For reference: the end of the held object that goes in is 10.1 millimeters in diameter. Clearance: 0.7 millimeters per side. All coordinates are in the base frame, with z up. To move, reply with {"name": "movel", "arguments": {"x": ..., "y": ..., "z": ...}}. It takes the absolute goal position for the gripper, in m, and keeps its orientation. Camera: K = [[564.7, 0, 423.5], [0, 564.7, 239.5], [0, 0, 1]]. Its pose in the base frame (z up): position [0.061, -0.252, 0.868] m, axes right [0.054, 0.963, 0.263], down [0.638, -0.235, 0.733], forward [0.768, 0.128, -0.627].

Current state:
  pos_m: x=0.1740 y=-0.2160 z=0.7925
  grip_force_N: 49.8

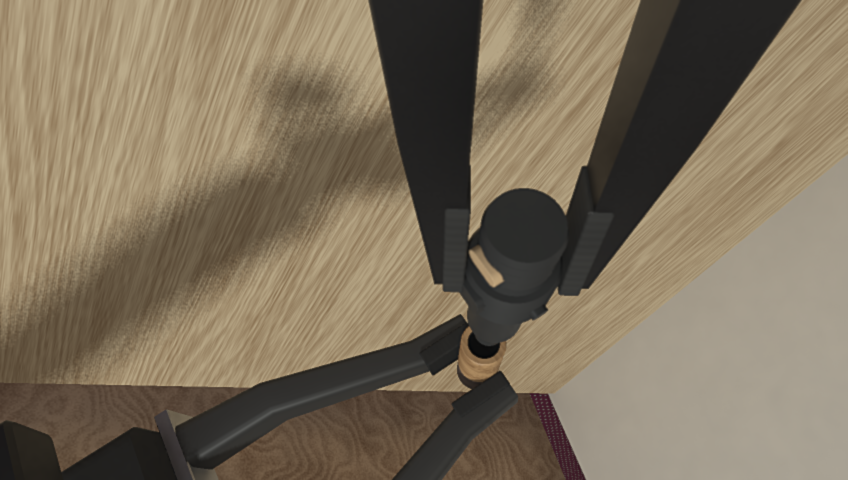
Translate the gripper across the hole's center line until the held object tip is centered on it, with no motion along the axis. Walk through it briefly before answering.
Now at x=0.1740 y=-0.2160 z=0.7925
Move by x=0.0003 y=-0.0017 z=0.0014
x: 0.1740 + 0.0003 = 0.1743
y: -0.2160 - 0.0017 = -0.2177
z: 0.7925 + 0.0014 = 0.7939
=> {"name": "movel", "arguments": {"x": 0.1743, "y": -0.2177, "z": 0.7939}}
